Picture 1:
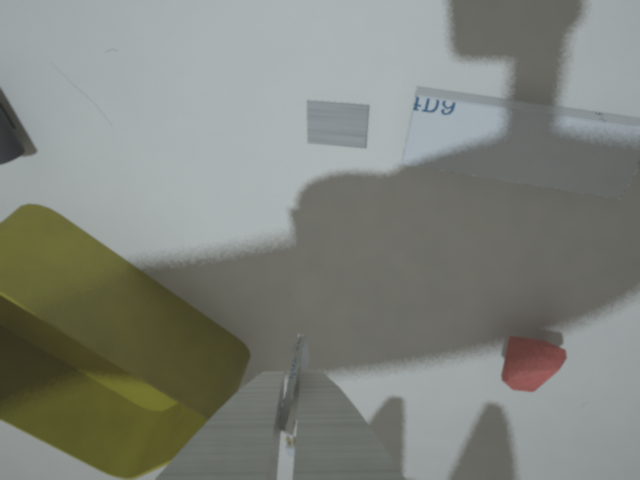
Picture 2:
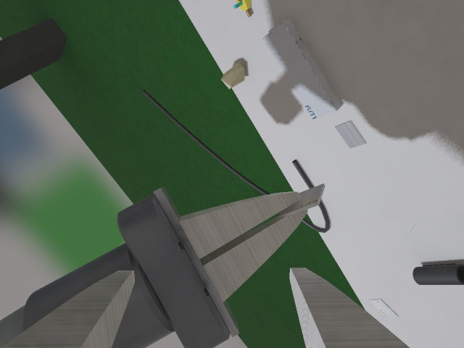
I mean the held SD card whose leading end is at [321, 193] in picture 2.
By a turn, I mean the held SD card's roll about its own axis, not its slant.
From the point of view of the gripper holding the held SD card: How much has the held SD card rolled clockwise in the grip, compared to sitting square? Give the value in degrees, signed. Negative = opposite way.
12

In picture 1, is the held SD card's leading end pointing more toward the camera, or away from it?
Away
